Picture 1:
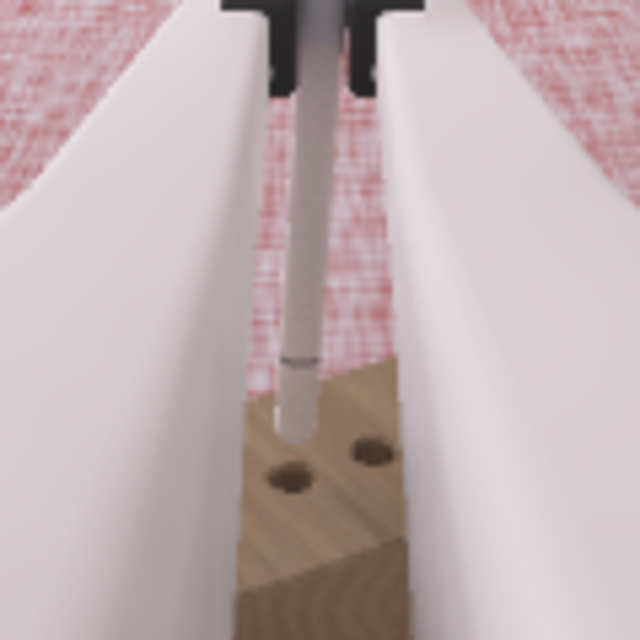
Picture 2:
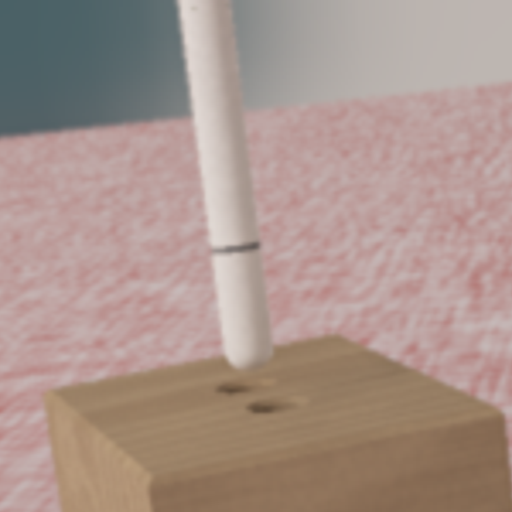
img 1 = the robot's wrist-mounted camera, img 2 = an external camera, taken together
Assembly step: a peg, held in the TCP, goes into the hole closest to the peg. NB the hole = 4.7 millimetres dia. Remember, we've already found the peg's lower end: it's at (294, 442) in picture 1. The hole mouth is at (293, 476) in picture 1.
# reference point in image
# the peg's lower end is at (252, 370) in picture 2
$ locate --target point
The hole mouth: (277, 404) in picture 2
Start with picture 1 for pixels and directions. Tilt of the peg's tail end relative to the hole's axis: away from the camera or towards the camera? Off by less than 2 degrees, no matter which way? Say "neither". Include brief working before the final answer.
Tip at (294, 442)
30 mm back along its center line: (310, 191)
If it were straight, that would be at (292, 191)
The difference has a component of 0.3 px away from the camera
At about 4.42 px/mm, that's 0.3 / 4.42 = 0.1 mm
Its tail end leans asin(0.1 / 30) = 0° that way
=> neither
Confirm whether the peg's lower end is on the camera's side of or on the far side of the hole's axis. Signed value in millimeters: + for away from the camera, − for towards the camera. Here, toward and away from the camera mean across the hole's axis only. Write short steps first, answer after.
Picture 1: tip at (294, 442), hole at (293, 476)
Picture 2: tip at (252, 370), hole at (277, 404)
Let g be the gap along the axis, d the offset away from picture 1's camera, and s the offset to the right in picture 1
s ≈ 0.1 mm
In picture 1 it looks 3.8 mm out along the axis: 0.8 g + 0.59 d = 3.8
In picture 2 it looks -1.8 mm across the axis (right is positive): -0.98 d + 0.21 s = -1.8
Solving: g = 3.4 mm, d = 1.9 mm
=> 1.9
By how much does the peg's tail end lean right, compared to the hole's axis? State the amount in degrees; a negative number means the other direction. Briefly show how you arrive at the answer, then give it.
Tip at (294, 442)
30 mm back along its center line: (310, 191)
If it were straight, that would be at (292, 191)
The difference has a component of 18.8 px right
At about 10.16 px/mm, that's 18.8 / 10.16 = 1.9 mm
Its tail end leans asin(1.9 / 30) = 4° that way, so its tip points left
=> 4
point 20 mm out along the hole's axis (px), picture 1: (291, 318)
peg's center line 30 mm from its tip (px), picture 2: (209, 36)
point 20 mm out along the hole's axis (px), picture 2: (247, 186)
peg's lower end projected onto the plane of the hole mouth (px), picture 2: (256, 405)
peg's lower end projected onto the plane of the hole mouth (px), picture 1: (294, 466)
